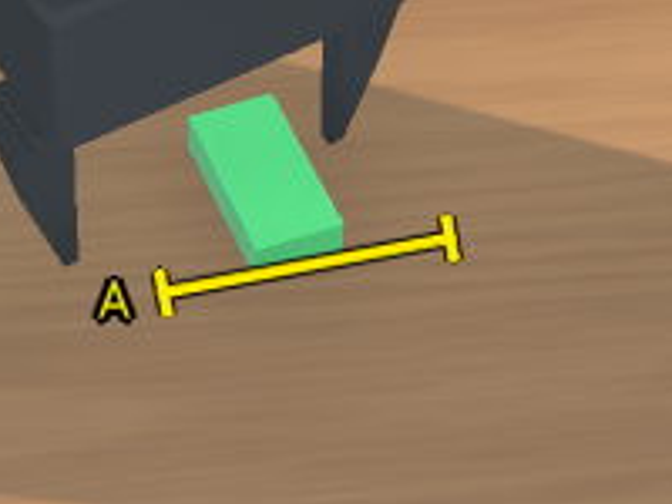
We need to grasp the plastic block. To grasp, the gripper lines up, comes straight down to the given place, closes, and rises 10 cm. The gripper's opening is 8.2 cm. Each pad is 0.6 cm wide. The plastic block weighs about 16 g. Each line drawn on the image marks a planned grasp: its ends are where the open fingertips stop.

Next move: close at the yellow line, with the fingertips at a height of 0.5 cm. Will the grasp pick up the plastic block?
No
